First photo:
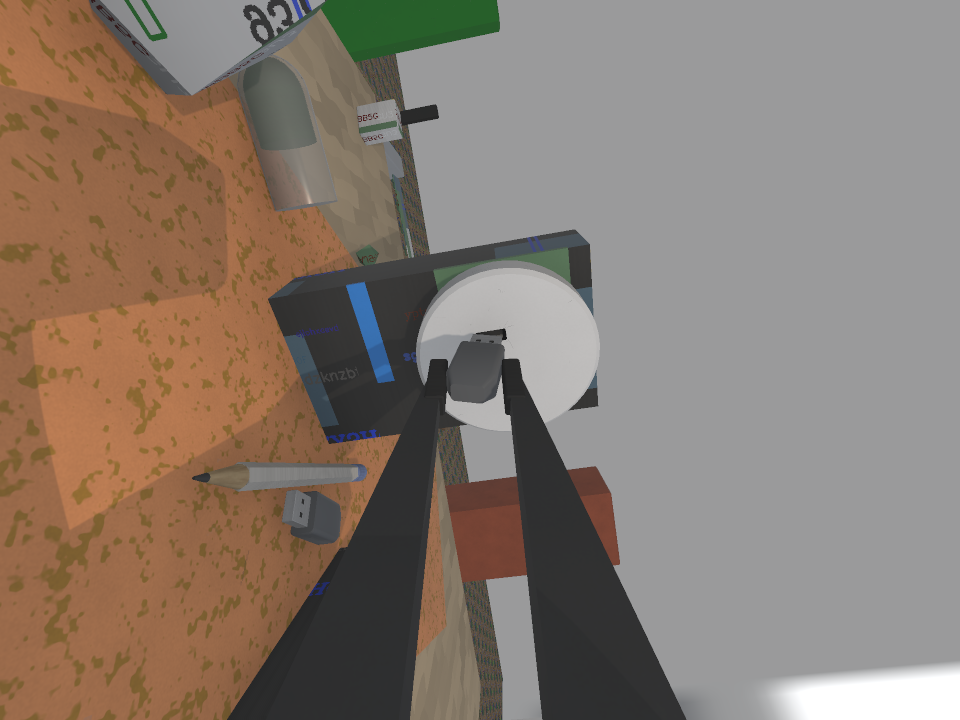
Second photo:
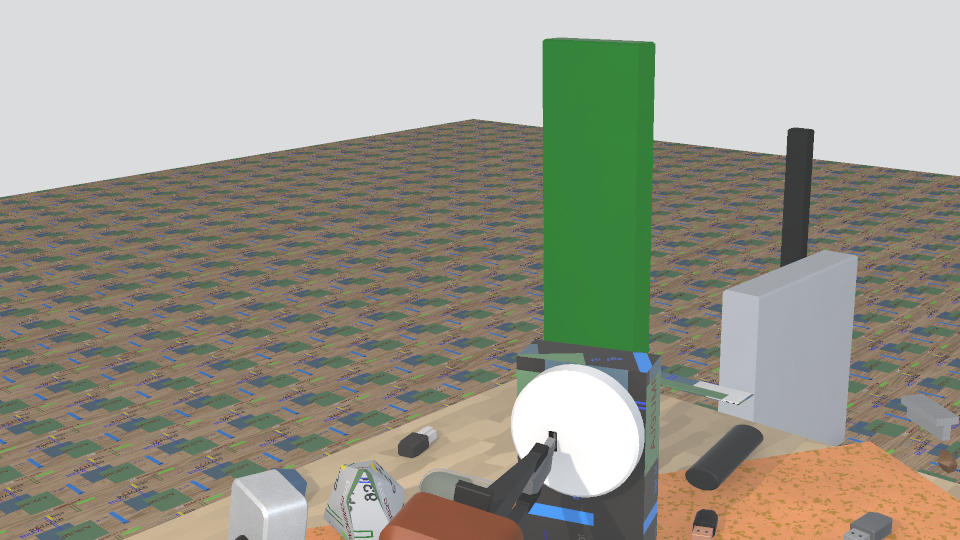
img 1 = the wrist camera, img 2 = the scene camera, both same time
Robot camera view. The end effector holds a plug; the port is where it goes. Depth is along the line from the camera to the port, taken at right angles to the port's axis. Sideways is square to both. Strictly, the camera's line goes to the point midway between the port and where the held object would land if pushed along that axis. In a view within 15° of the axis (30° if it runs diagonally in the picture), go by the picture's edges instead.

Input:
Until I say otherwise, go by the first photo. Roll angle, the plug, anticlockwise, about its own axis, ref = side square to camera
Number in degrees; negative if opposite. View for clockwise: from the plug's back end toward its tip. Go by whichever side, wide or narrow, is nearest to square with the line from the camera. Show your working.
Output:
Across its tip, its midline runs from (472, 338) to (501, 340)
Square to the camera, that would run from (473, 334) to (501, 344)
So it's rolled about 17° anticlockwise
So: 17

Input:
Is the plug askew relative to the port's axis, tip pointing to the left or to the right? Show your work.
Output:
Tip at (487, 339)
30 mm back along its center line: (473, 378)
If it were straight, that would be at (488, 376)
The difference has a component of 15.5 px to the left
At about 2.87 px/mm, that's 15.5 / 2.87 = 5.4 mm
Its back end leans asin(5.4 / 30) = 10° that way, so its tip points to the right
So: right

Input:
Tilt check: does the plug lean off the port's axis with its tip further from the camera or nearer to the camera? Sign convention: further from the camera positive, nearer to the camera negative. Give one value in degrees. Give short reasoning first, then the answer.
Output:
Tip at (487, 339)
30 mm back along its center line: (473, 378)
If it were straight, that would be at (488, 376)
The difference has a component of 2.2 px further from the camera
At about 2.49 px/mm, that's 2.2 / 2.49 = 0.9 mm
Its back end leans asin(0.9 / 30) = 2° that way, so its tip points nearer to the camera
So: -2

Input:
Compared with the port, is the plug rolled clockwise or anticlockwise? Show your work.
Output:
Across its tip, its midline runs from (472, 338) to (501, 340)
Matched to the port, that would run from (473, 340) to (501, 338)
So it's rolled about 10° clockwise
So: clockwise

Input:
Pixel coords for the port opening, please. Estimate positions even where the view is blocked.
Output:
(491, 336)

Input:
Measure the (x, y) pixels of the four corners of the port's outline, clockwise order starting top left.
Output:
(474, 333), (505, 328), (507, 339), (477, 344)

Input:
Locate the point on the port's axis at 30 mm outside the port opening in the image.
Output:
(493, 371)

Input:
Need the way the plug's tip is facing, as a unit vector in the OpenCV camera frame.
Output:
[0.18, -0.49, 0.85]

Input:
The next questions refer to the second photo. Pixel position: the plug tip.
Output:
(551, 445)

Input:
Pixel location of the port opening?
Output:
(552, 441)

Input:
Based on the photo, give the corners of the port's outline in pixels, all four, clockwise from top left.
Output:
(548, 430), (556, 431), (556, 451), (548, 450)

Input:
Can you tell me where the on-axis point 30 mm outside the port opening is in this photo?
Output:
(534, 462)

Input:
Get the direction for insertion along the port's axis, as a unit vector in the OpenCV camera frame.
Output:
[0.41, -0.26, 0.88]

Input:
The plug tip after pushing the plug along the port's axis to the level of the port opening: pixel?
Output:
(552, 443)

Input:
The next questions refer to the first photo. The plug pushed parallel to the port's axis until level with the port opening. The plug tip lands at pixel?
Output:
(487, 336)

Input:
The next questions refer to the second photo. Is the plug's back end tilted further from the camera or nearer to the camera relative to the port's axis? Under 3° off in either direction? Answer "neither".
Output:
further

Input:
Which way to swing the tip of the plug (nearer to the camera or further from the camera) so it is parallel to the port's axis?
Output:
further

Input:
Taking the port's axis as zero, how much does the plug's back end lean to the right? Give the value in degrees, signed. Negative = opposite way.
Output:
7

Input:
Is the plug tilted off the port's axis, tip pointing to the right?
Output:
no
